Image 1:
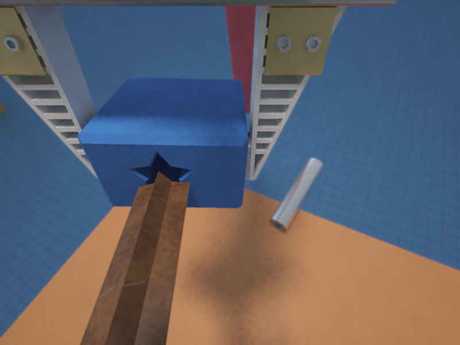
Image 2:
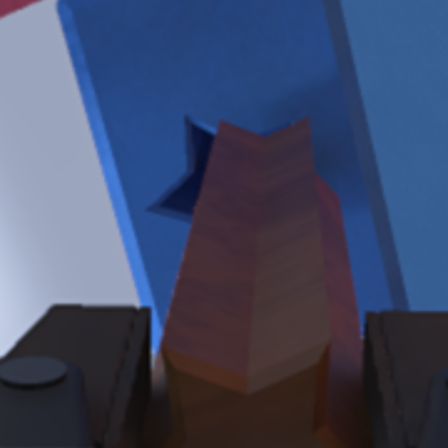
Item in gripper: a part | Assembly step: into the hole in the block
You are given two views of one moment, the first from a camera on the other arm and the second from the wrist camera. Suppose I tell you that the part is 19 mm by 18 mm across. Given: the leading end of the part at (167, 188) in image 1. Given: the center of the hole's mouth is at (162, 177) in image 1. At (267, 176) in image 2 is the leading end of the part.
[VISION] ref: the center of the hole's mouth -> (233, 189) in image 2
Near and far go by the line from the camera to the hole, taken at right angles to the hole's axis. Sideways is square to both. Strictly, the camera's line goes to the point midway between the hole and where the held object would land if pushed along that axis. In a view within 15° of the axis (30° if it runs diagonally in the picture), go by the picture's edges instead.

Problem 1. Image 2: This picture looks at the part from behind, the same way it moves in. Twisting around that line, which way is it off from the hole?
Counterclockwise.

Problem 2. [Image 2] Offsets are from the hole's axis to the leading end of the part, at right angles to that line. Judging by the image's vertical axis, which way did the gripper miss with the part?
Up

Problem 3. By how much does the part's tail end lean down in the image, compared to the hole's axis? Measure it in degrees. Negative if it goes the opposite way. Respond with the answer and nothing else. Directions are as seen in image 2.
-1.2

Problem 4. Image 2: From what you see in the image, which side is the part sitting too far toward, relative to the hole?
The right

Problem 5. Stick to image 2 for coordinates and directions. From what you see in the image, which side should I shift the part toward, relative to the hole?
The left

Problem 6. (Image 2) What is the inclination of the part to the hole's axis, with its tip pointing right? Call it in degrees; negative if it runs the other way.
+0.5
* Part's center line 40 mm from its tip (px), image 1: (138, 306)
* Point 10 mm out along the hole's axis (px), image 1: (156, 198)
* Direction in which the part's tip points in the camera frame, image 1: [-0.03, -0.67, 0.74]
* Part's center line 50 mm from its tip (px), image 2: (260, 289)
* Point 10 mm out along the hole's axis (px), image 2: (231, 209)
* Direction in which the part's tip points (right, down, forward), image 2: [-0.01, -0.25, 0.97]
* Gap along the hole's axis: 1.1 mm
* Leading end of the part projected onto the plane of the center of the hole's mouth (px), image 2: (267, 173)
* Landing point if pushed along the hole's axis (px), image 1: (167, 186)

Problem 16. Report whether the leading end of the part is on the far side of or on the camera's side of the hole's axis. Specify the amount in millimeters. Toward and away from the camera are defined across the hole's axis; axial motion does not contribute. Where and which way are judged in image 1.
Far side, 4.2 mm
